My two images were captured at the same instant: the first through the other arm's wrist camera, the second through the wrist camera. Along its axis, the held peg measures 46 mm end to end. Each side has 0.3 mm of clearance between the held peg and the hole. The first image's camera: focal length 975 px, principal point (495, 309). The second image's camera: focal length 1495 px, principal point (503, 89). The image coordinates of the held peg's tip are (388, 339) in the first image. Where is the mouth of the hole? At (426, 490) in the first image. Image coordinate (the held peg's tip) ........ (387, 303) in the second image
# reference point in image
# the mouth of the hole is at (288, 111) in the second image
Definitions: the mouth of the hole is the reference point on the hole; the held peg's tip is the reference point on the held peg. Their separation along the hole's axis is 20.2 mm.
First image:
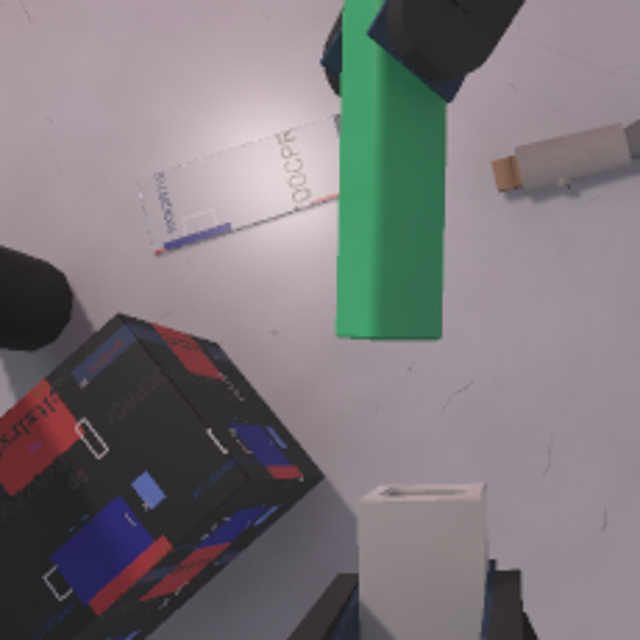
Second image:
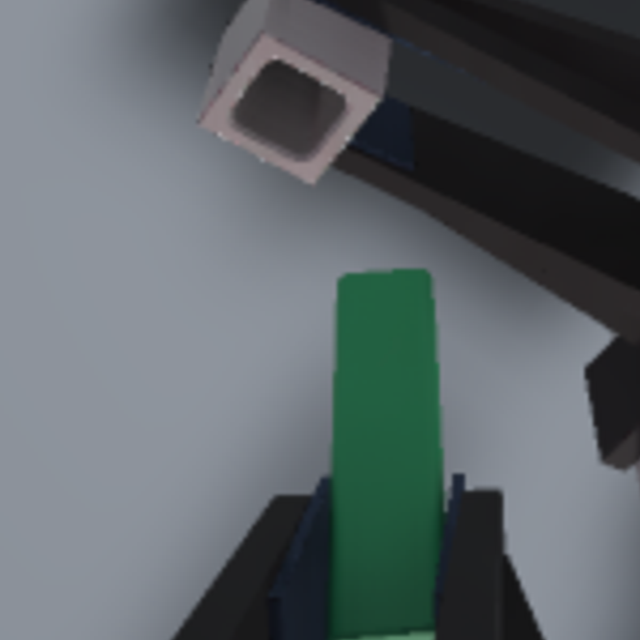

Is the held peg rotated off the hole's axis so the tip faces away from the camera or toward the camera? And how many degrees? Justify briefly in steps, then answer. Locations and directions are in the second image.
Tip at (387, 303)
30 mm back along its center line: (389, 521)
If it were straight, that would be at (361, 523)
The difference has a component of 4.8 px toward the camera
At about 7.08 px/mm, that's 4.8 / 7.08 = 0.7 mm
Its tail end leans asin(0.7 / 30) = 1° that way, so its tip points away from the camera
Final answer: 1° away
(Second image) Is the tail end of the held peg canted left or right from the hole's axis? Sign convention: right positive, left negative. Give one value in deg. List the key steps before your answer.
Tip at (387, 303)
30 mm back along its center line: (389, 521)
If it were straight, that would be at (361, 523)
The difference has a component of 26.7 px right
At about 10.7 px/mm, that's 26.7 / 10.7 = 2.5 mm
Its tail end leans asin(2.5 / 30) = 5° that way, so its tip points left
Final answer: +5
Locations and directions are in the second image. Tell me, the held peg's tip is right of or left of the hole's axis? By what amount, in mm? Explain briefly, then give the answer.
Tip at (387, 303), hole at (288, 111)
Gap along the axis ≈ 20.2 mm
Pushed straight in, it lands at (400, 189)
Its miss has a component of 123.2 px right
Scale that way ≈ 8.45 px/mm
Offset = 123.2 / 8.45 = 14.6 mm
Final answer: 14.6 mm right
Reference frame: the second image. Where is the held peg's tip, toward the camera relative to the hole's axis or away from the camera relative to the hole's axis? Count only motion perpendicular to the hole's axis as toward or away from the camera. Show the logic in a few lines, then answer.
The second image: tip at (387, 303), hole at (288, 111)
The first image: tip at (388, 339), hole at (426, 490)
Let g be the gap along the axis, d the offset away from the second image's camera, and s the offset to the right in the second image
s ≈ 14.6 mm
In the second image it looks 18.3 mm out along the axis: 0.59 g + 0.8 d - 0.06 s = 18.3
In the first image it looks 18.3 mm out along the axis: 0.99 g - 0.03 d - 0.1 s = 18.3
Solving: g = 20.2 mm, d = 9.0 mm
Final answer: Away
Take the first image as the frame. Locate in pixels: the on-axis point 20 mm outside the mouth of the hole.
(422, 344)
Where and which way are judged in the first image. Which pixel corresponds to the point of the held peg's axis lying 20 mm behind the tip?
(392, 174)
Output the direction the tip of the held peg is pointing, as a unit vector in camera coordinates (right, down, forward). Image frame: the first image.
[-0.02, 1.00, 0.00]
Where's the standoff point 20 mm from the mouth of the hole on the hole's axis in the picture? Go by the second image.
(263, 220)
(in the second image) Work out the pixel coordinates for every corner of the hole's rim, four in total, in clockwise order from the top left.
(270, 57), (352, 102), (305, 163), (225, 120)
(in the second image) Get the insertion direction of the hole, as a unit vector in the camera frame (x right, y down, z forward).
[0.01, -0.57, 0.82]
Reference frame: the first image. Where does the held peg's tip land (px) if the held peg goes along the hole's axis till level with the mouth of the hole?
(392, 506)
